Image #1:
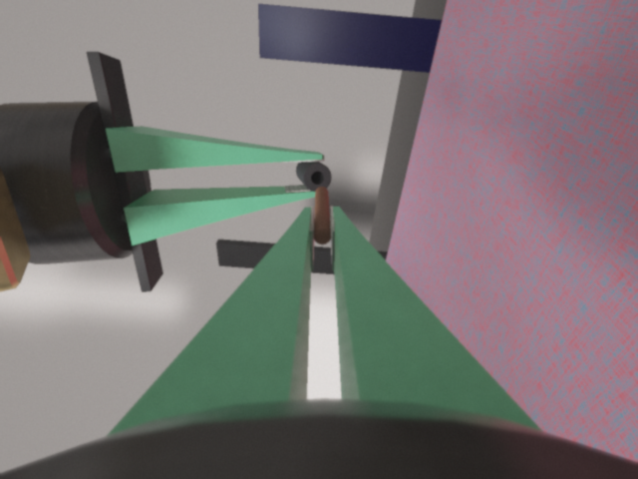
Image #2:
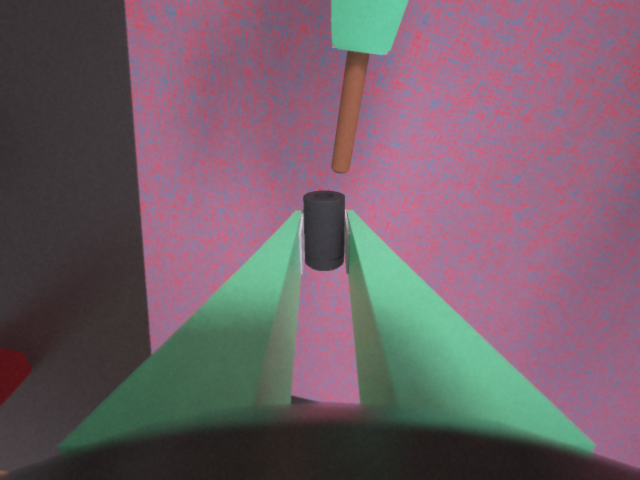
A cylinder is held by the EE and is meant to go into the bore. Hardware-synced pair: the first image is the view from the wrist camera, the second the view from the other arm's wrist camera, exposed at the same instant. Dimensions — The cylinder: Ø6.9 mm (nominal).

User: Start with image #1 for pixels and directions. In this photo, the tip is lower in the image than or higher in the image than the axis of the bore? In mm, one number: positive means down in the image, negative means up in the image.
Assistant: +6
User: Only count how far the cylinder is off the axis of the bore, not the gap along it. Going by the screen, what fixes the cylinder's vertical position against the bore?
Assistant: Bring it higher
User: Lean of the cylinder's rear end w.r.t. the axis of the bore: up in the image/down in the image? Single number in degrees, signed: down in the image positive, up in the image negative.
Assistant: +7
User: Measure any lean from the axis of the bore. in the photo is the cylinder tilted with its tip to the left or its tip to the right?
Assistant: right
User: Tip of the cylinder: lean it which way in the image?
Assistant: Left
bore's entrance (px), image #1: (317, 177)
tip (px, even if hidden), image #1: (321, 192)
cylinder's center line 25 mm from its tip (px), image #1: (322, 210)
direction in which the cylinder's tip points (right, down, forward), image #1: [0.00, -0.45, 0.90]
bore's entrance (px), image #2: (324, 195)
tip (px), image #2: (339, 170)
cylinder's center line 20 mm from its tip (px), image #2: (348, 115)
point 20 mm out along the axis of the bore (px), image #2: (323, 141)
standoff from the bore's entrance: 9 mm
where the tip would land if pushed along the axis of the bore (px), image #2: (339, 195)
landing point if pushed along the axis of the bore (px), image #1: (318, 188)
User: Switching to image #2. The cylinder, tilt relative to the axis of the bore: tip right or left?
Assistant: left
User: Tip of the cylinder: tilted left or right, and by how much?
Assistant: Left by 7°
